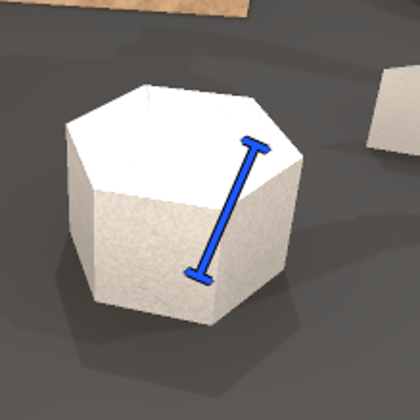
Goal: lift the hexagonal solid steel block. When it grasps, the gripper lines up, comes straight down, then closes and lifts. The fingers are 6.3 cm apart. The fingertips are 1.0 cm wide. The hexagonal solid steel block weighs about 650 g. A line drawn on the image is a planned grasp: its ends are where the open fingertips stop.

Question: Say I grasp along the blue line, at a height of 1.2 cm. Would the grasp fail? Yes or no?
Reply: Yes
